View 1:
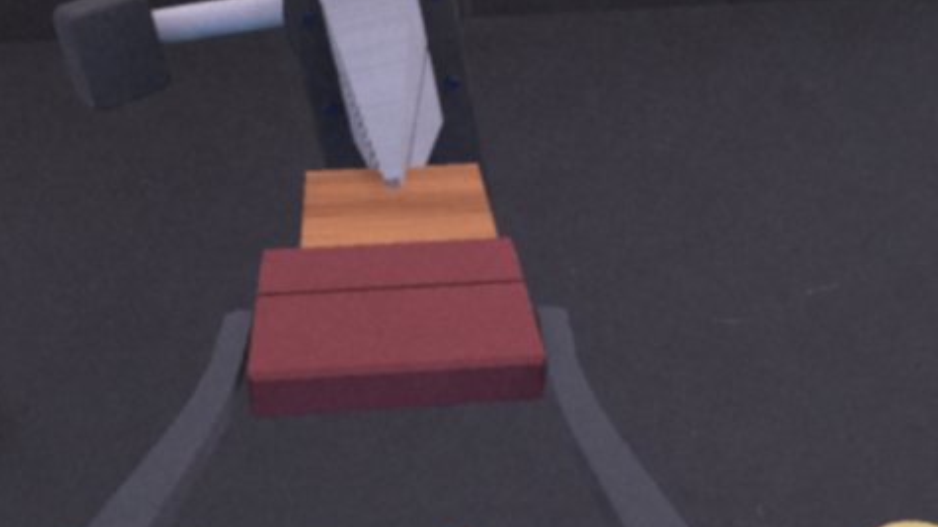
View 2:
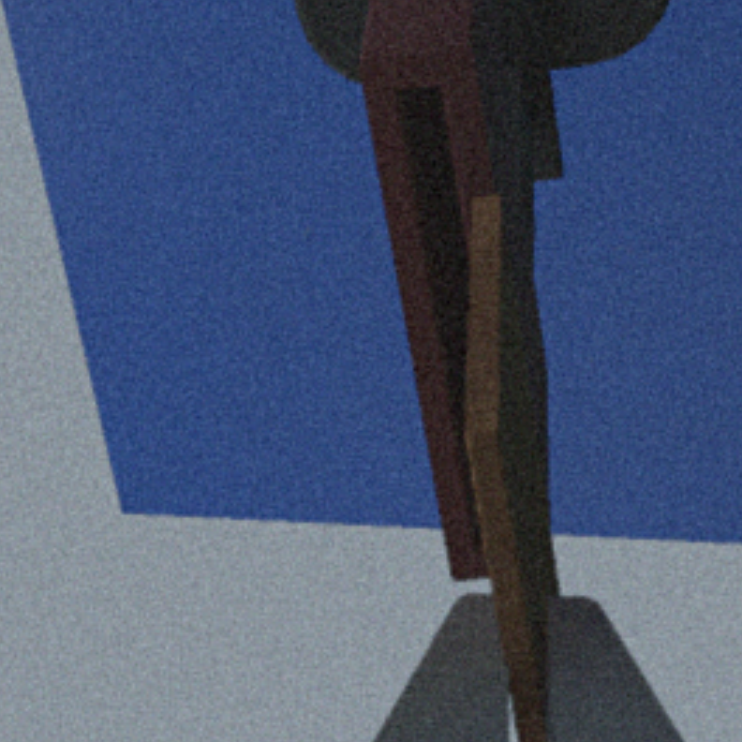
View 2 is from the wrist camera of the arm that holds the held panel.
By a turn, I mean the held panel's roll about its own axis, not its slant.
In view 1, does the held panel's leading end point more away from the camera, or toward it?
Toward

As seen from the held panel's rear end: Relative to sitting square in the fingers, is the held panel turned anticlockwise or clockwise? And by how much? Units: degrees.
Anticlockwise, 9.9°
